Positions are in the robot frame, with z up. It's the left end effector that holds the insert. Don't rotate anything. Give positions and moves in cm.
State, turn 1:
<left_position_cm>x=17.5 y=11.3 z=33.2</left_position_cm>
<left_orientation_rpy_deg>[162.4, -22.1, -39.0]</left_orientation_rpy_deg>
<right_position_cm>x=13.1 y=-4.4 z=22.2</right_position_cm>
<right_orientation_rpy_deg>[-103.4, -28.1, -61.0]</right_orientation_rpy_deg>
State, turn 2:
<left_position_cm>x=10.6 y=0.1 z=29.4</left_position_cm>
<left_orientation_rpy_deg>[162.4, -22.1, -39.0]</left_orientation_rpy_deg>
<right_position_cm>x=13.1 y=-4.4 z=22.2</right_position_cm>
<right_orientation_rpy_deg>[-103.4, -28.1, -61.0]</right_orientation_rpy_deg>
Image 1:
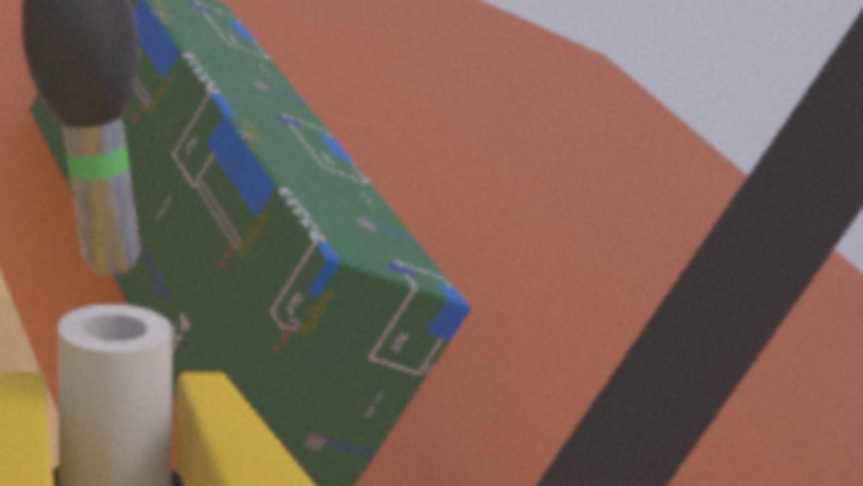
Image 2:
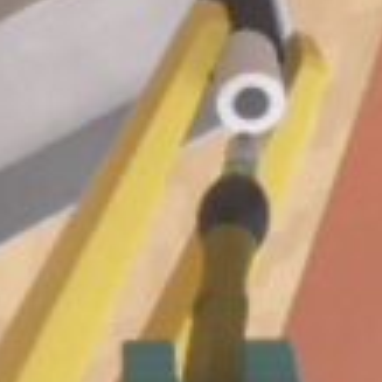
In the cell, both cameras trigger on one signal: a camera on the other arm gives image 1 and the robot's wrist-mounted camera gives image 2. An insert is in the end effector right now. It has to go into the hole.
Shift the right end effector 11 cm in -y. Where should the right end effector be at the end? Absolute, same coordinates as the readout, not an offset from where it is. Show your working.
Now at x=13.1 y=-4.4 z=22.2
Move by x=0.0 y=-11.0 z=0.0
x: 13.1 + 0.0 = 13.1
y: -4.4 - 11.0 = -15.4
z: 22.2 + 0.0 = 22.2
So: x=13.1 y=-15.4 z=22.2

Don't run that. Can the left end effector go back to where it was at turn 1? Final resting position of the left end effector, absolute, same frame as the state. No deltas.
x=17.5 y=11.3 z=33.2

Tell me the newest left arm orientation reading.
[162.4, -22.1, -39.0]
